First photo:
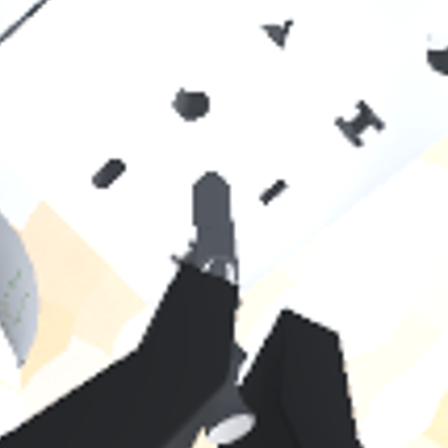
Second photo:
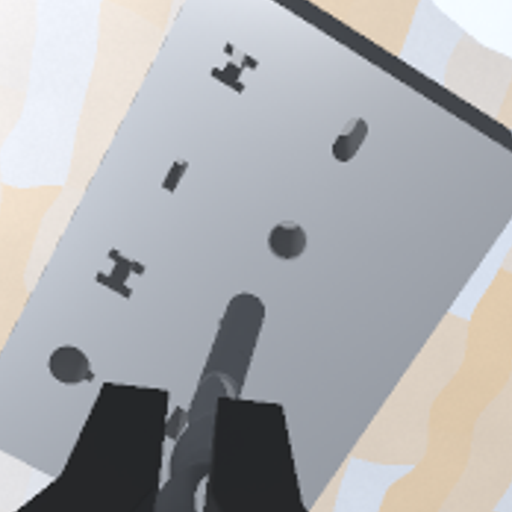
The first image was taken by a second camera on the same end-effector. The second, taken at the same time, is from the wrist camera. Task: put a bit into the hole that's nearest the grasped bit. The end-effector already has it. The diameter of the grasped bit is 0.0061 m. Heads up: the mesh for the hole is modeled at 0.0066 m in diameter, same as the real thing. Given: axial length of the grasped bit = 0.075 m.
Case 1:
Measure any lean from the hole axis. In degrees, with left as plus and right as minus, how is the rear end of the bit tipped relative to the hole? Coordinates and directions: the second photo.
+4°
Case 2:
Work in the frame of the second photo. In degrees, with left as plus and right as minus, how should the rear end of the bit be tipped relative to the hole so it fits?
-4°
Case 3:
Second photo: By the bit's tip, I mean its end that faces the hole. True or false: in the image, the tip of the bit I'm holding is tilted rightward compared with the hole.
True
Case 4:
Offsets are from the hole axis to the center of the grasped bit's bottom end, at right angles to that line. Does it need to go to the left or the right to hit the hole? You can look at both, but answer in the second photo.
right
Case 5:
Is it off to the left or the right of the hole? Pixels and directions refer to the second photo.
left
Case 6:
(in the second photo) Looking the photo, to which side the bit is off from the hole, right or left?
Left
